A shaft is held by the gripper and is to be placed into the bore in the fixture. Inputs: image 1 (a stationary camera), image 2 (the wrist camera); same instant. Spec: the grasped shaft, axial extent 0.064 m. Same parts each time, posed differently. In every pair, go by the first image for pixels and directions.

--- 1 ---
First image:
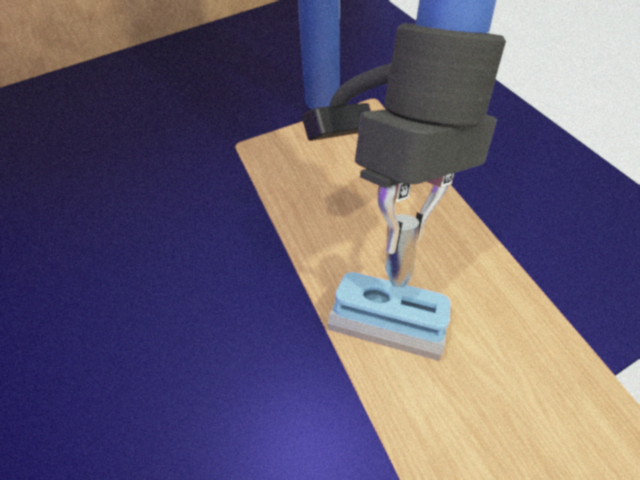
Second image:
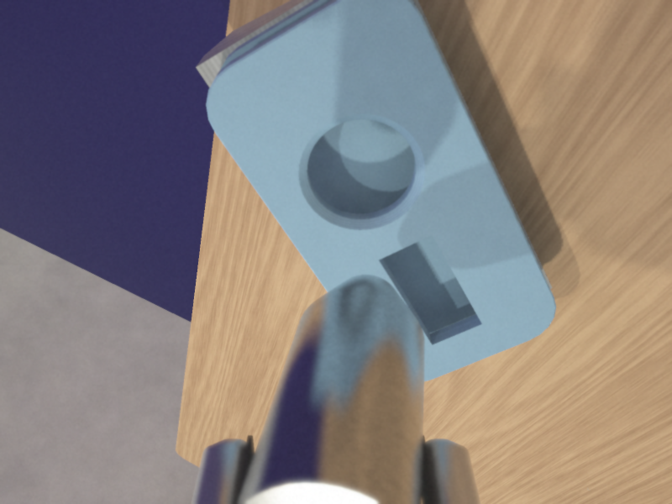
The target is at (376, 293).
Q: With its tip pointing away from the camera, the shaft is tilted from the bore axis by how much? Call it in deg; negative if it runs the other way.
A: +5.0
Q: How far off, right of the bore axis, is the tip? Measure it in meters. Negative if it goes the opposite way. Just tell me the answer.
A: +0.018
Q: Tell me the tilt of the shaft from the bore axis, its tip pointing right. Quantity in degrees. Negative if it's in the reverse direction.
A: +7.2
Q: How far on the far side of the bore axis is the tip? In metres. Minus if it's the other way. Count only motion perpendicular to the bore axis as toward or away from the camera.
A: -0.010

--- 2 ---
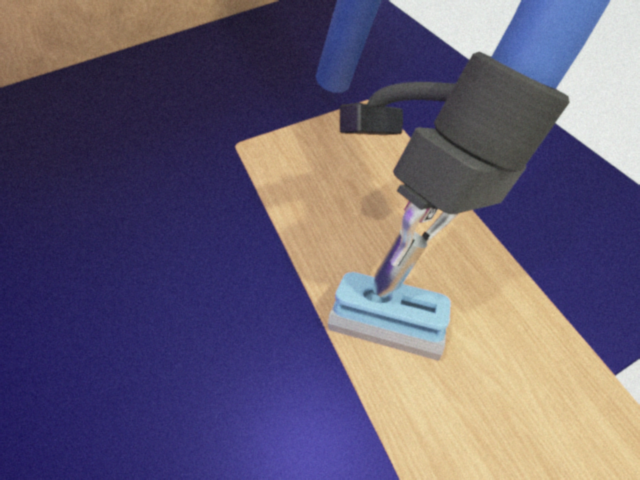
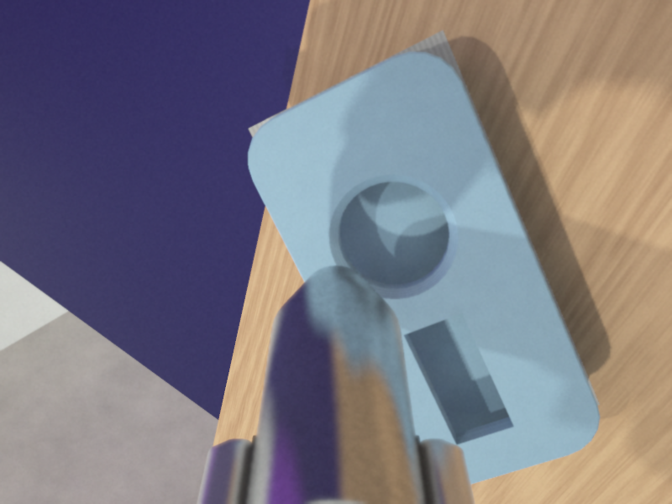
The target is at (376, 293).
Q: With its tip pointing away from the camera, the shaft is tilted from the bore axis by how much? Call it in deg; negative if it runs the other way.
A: 0.0
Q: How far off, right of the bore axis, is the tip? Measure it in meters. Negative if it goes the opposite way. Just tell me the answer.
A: +0.002
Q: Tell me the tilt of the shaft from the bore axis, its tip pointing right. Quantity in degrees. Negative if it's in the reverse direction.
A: -17.2
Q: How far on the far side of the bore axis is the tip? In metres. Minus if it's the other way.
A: -0.015

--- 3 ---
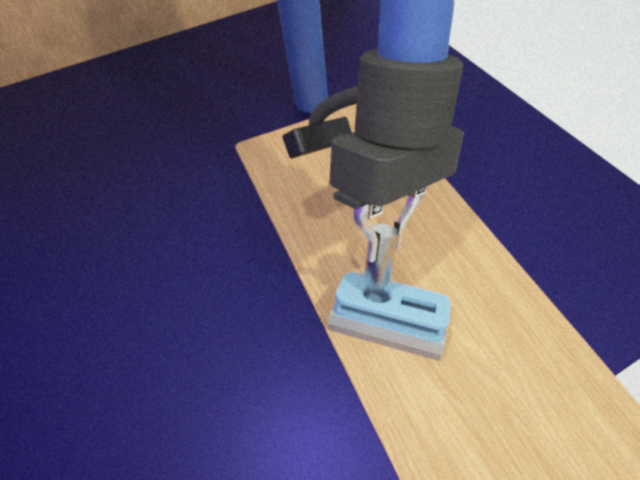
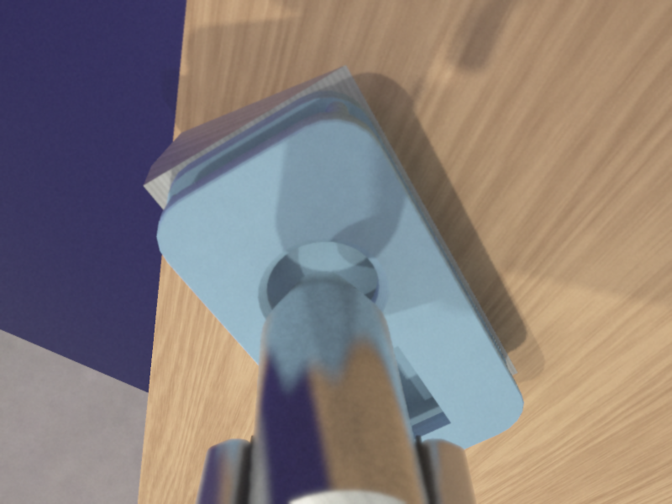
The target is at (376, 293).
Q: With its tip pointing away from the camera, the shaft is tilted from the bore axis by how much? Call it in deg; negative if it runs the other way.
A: -0.1
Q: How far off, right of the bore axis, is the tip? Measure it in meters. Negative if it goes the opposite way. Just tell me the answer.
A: -0.002
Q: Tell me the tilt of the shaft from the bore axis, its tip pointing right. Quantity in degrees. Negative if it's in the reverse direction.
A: +2.7
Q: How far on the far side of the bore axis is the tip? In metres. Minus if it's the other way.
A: +0.001

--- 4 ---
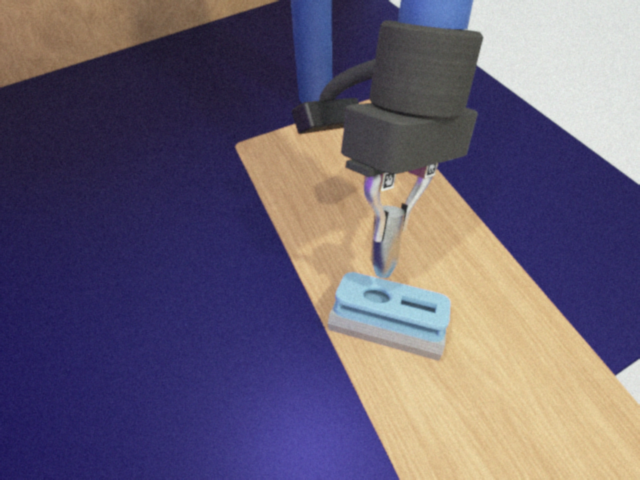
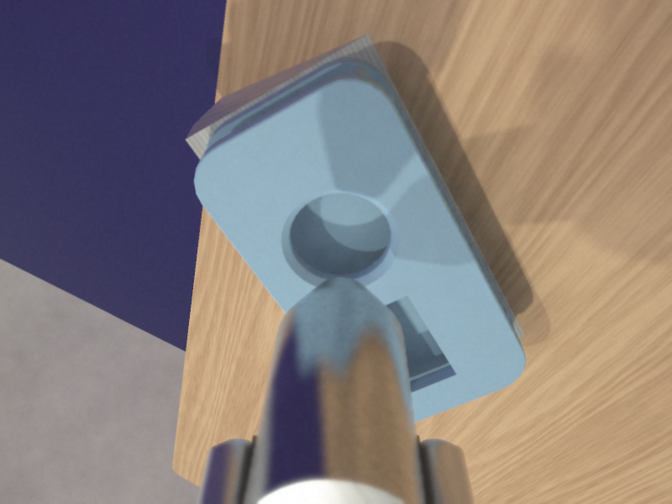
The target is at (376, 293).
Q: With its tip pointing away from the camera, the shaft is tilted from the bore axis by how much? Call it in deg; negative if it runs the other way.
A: -1.5
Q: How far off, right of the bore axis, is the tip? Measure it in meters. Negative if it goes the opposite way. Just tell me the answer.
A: +0.002
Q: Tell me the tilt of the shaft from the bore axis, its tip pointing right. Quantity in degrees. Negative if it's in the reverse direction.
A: +4.9
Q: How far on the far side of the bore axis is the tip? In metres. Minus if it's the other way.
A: -0.001
